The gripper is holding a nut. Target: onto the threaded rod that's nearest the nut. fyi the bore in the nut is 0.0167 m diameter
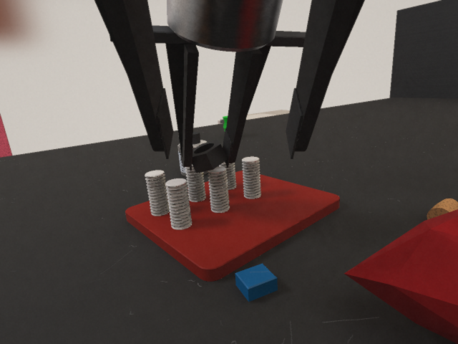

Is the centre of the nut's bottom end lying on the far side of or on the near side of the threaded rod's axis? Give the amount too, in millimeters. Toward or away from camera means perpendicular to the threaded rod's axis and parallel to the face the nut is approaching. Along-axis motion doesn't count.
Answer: Unclear from this view: probably between 14.0 mm to the near side and 2.0 mm to the near side. I'd look again from closer, or from another side.
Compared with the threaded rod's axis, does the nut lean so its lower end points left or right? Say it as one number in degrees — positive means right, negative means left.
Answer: +18
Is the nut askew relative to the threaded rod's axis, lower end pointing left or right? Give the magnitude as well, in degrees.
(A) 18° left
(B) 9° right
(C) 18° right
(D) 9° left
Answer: C
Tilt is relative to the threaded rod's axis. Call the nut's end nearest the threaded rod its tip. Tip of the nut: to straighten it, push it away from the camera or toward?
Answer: Toward
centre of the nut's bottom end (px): [210, 163]
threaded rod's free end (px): [216, 169]
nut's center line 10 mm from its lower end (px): [205, 152]
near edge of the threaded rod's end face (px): [217, 171]
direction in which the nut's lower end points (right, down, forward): [0.37, 0.86, 0.37]
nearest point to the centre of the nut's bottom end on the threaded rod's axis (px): [216, 161]
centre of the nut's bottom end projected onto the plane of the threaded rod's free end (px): [211, 170]
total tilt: 18°
